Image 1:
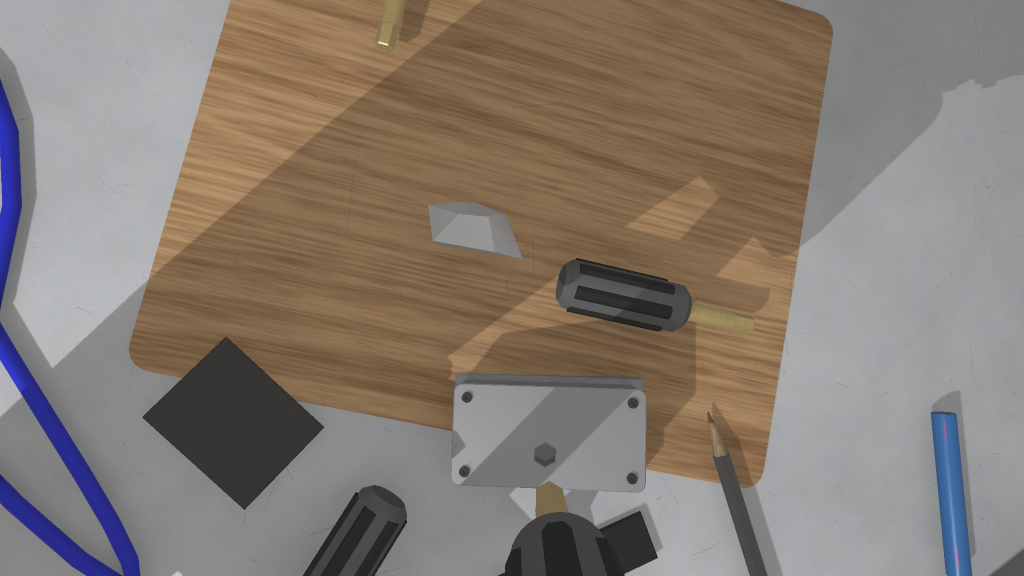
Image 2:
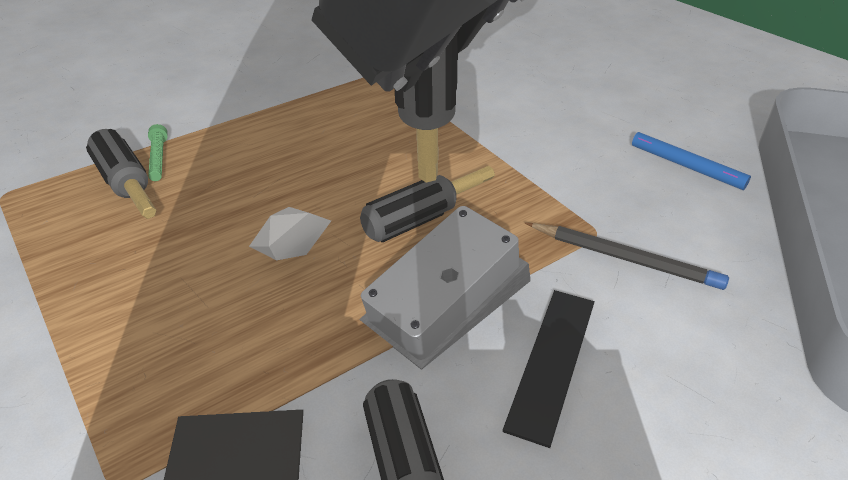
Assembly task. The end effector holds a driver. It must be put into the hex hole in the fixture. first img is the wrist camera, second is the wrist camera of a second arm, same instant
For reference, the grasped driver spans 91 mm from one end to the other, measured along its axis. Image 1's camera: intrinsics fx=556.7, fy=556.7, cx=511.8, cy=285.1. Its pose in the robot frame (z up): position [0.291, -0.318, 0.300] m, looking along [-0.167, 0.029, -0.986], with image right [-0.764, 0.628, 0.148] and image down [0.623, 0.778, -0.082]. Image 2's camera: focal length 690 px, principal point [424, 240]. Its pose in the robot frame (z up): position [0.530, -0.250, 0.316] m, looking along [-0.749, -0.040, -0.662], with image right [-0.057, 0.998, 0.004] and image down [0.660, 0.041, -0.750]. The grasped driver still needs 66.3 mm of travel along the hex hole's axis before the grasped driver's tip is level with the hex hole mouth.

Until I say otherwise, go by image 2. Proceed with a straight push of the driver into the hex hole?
No. Tilt the driver's tail end 6° to the left and 3° away from the viewer, pivoting on its leading end. Move the driver 2.0 mm to the right and 2.1 mm toward the viewer. Then push it straight in.
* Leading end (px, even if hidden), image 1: [549, 495]
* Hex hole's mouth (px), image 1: [545, 455]
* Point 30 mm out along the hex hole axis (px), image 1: [546, 473]
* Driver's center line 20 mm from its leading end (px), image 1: [554, 527]
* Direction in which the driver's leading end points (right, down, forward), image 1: [0.00, -0.02, 1.00]
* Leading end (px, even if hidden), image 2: [428, 176]
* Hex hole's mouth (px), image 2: [449, 274]
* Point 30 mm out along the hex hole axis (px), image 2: [442, 234]
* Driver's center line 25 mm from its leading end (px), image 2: [427, 132]
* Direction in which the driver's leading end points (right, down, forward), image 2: [0.02, 0.62, 0.78]
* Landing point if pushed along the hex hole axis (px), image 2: [444, 272]
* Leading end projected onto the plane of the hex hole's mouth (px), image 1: [544, 447]
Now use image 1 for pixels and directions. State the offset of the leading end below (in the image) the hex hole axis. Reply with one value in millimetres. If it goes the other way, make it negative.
-2.9
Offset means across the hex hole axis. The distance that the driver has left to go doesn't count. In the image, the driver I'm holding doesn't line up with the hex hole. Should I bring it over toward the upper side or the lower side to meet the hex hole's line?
lower
